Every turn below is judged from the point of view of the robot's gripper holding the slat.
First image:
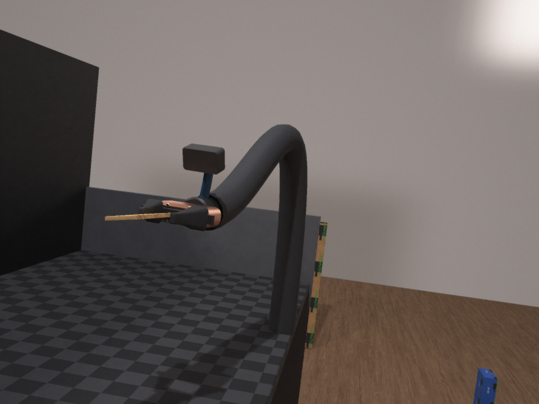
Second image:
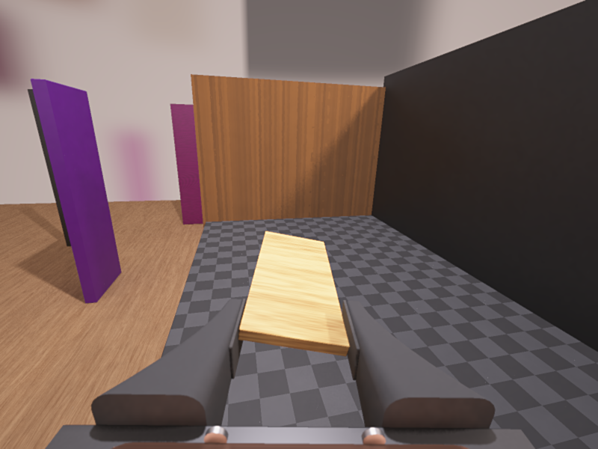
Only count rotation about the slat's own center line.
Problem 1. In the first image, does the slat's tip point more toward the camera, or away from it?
toward

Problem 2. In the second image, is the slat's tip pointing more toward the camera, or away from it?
away

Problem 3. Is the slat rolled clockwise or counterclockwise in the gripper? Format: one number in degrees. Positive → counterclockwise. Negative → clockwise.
-10
